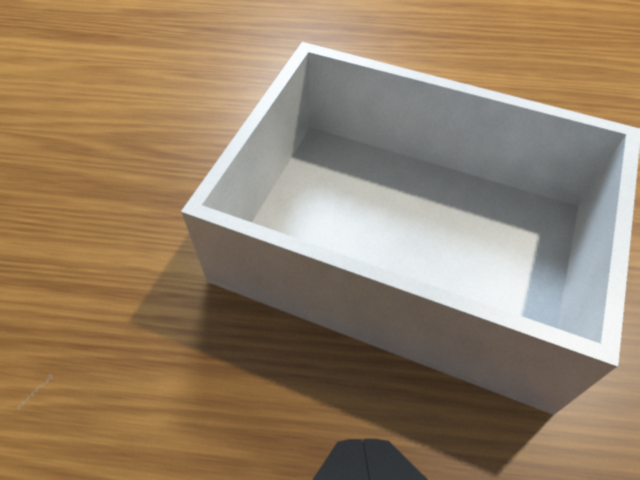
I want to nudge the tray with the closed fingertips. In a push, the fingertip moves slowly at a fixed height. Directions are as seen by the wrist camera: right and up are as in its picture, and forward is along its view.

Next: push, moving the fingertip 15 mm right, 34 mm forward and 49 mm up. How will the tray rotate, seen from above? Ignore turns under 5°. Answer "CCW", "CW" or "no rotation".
no rotation
